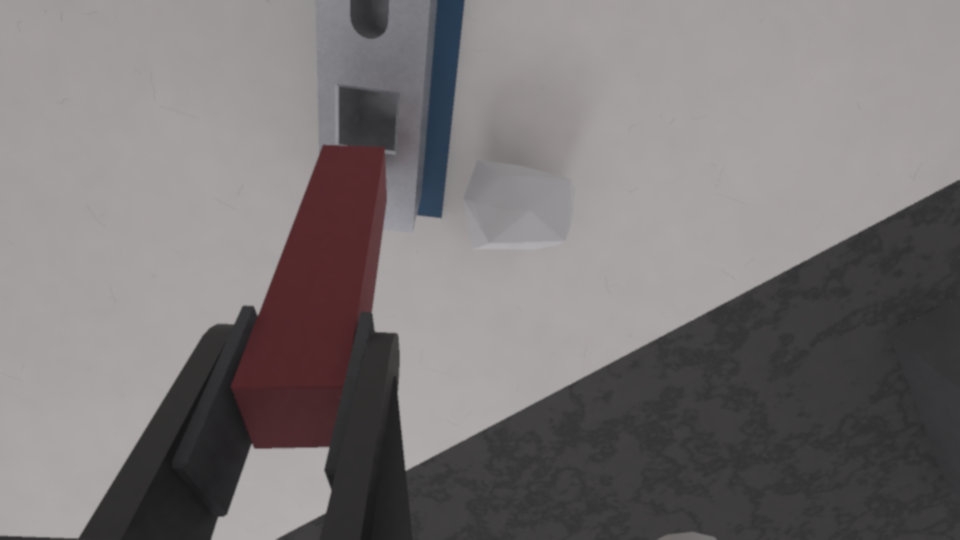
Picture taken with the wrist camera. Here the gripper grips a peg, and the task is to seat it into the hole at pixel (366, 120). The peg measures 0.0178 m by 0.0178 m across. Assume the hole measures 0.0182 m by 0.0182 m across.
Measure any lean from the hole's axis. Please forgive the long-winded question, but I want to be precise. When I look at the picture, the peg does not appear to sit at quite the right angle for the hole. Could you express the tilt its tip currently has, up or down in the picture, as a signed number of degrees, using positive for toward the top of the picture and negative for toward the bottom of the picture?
+10.1°

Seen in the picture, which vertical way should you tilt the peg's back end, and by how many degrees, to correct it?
Up, 10.1°

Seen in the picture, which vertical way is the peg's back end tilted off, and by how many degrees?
Down, 10.1°

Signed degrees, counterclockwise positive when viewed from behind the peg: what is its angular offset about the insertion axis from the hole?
+3.6

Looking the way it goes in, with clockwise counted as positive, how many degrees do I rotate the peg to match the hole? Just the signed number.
+3.6

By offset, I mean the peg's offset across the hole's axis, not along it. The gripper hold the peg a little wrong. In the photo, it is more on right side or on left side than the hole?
Left side

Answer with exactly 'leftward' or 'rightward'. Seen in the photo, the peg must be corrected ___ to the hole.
rightward

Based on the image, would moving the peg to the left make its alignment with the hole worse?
Yes

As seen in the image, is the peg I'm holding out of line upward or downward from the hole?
downward

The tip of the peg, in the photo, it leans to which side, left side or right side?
left

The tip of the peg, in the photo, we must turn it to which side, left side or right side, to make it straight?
right

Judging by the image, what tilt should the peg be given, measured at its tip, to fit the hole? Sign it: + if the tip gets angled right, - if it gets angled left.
3.1°
